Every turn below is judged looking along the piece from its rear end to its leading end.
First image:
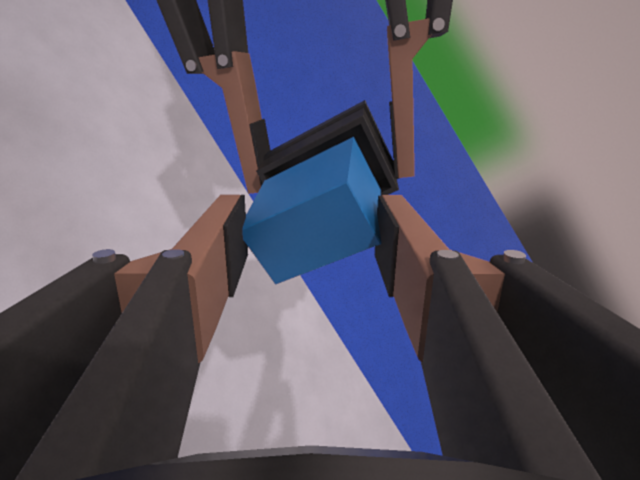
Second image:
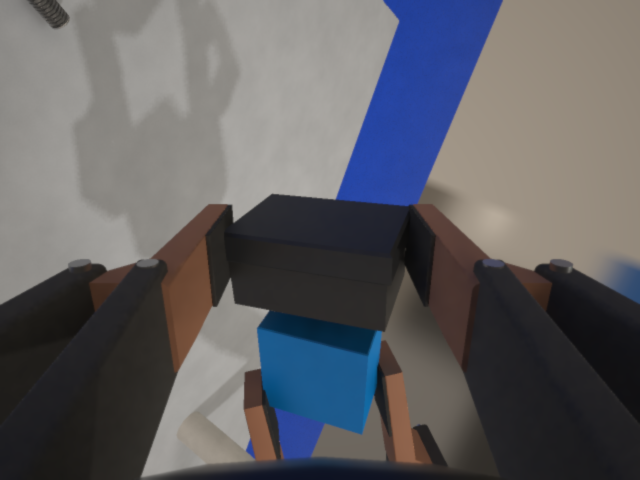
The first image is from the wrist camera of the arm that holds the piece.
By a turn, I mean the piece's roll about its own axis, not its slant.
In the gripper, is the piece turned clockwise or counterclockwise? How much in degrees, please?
counterclockwise, 30°

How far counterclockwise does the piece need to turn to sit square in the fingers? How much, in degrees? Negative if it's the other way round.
-30
